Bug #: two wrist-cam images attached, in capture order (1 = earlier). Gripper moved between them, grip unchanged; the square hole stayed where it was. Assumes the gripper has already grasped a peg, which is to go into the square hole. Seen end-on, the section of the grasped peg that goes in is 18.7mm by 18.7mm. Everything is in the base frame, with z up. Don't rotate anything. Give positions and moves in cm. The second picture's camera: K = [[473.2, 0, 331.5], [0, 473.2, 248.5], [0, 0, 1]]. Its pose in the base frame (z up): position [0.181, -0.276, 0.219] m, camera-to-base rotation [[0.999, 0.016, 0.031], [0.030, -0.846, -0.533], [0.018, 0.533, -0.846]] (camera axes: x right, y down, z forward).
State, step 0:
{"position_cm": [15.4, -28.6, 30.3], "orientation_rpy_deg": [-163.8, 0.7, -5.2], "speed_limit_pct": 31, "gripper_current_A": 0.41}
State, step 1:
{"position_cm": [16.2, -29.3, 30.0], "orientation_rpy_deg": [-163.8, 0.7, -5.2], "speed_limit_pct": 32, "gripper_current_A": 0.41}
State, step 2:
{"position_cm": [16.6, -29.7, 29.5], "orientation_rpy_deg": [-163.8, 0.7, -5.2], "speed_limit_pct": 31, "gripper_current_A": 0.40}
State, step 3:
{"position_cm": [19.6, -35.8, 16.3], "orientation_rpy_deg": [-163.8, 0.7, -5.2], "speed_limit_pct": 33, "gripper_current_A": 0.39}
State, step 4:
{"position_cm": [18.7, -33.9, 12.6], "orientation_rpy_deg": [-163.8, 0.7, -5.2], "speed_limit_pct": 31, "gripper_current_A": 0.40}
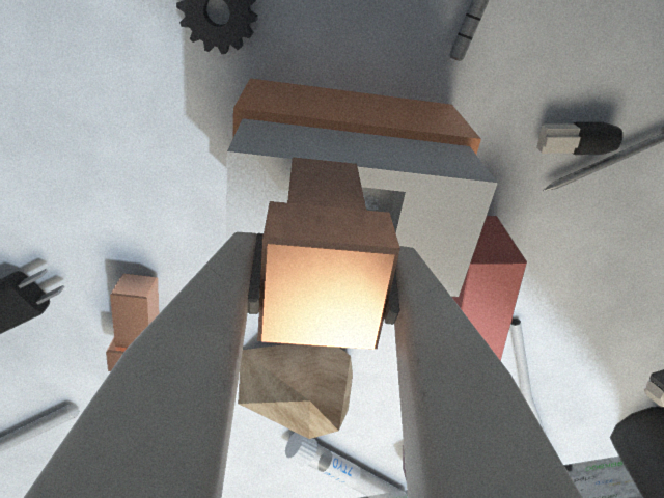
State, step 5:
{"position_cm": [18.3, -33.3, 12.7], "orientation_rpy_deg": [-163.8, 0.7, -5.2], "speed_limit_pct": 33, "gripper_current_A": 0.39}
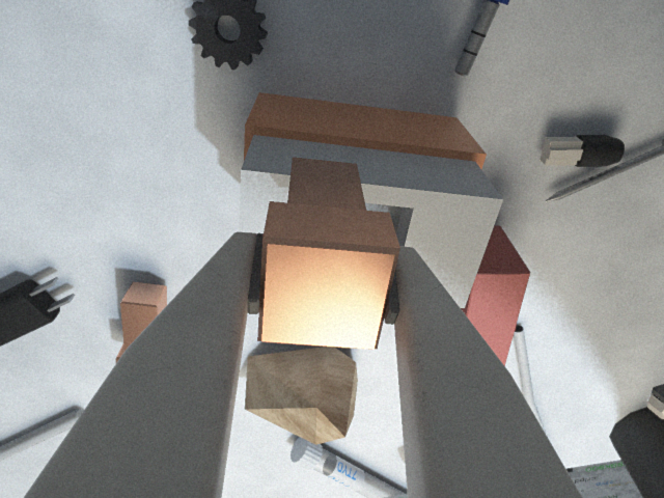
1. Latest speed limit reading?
33%
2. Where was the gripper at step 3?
[19.6, -35.8, 16.3]
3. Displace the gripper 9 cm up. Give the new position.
[18.3, -33.3, 21.7]
